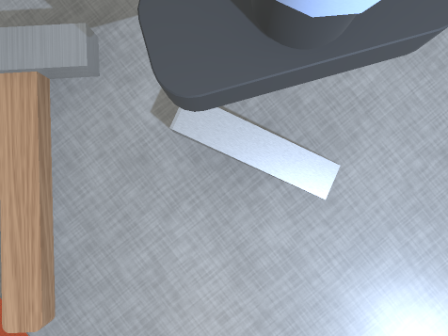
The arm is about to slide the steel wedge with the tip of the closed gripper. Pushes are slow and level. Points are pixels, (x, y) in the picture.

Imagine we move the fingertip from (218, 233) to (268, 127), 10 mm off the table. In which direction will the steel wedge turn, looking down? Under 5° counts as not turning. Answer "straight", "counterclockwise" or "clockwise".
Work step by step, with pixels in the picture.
In the picture, it goes mostly up.
The center of mass is at (237, 139).
The push's line passes right of the center of mass.
Pushing up, right of the center of mass, turns it counterclockwise.
Answer: counterclockwise
